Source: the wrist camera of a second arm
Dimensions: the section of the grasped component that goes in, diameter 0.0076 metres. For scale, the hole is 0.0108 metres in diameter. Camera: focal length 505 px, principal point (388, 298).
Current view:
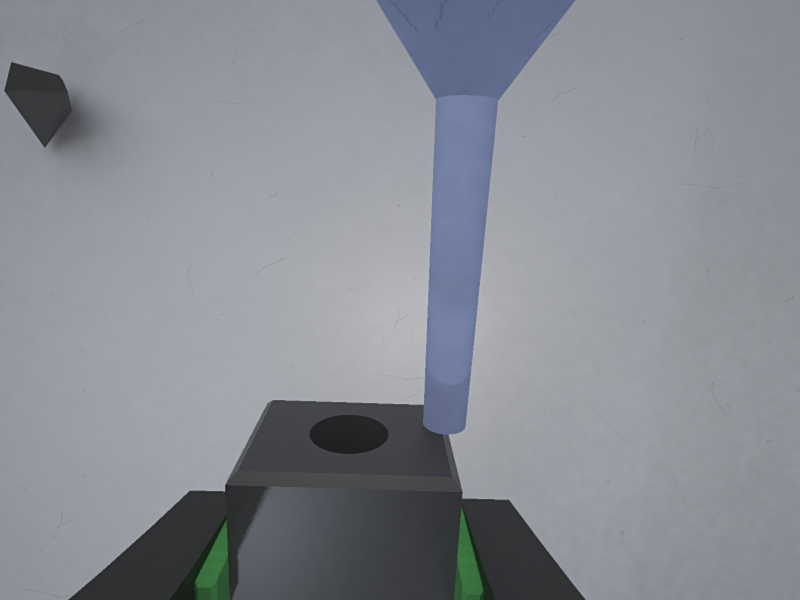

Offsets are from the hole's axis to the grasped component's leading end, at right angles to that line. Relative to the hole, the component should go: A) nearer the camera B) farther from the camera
A
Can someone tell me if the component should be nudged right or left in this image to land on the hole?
It should be nudged left.
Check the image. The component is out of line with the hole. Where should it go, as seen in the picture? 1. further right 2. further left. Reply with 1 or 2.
2
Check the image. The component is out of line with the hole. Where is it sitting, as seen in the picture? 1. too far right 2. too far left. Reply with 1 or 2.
1
